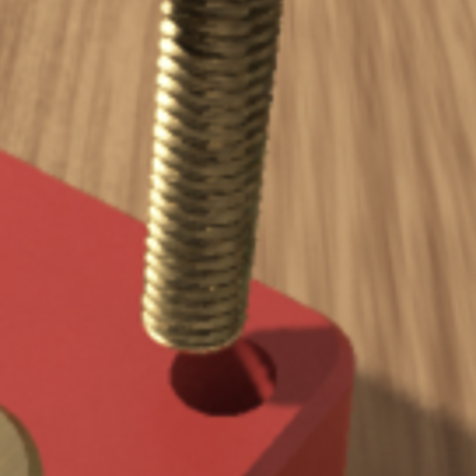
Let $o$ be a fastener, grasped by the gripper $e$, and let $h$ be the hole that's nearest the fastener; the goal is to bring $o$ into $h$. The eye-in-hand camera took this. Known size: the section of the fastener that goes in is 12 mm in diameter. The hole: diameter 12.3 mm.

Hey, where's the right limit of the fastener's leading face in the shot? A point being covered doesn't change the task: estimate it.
(244, 323)
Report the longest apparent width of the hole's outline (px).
108
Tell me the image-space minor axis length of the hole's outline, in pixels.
82
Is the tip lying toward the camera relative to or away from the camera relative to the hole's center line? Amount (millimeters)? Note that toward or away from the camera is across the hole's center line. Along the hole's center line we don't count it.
1 mm away
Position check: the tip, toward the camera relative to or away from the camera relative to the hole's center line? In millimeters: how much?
1 mm away
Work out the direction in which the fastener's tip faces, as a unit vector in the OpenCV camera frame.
[-0.09, 0.87, 0.48]
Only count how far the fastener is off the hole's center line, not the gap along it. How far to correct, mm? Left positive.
-3 mm
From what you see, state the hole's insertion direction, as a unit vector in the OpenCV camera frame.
[-0.02, 0.83, 0.55]
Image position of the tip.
(193, 320)
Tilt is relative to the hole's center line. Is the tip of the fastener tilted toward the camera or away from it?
toward
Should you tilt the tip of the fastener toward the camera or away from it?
away
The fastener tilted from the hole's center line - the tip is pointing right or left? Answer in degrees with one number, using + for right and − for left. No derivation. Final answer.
-4
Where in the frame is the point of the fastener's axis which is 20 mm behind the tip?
(207, 173)
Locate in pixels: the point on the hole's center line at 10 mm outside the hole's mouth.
(224, 311)
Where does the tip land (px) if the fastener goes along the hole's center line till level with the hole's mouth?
(193, 365)
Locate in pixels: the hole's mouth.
(223, 374)
